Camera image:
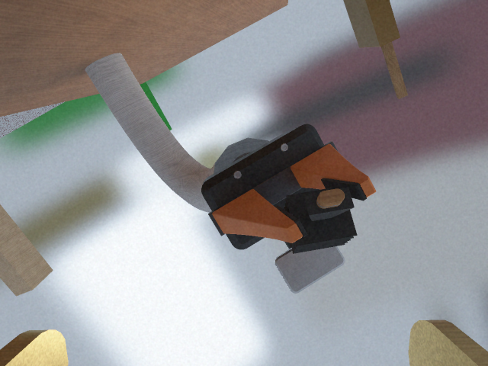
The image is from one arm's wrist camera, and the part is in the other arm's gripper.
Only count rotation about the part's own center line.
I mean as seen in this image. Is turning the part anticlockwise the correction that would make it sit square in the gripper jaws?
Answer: yes
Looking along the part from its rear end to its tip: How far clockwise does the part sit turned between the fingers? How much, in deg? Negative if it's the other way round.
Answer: -21
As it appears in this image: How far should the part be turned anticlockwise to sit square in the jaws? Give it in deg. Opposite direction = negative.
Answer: +21
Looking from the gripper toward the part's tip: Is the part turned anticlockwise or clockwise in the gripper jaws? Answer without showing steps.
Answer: anticlockwise
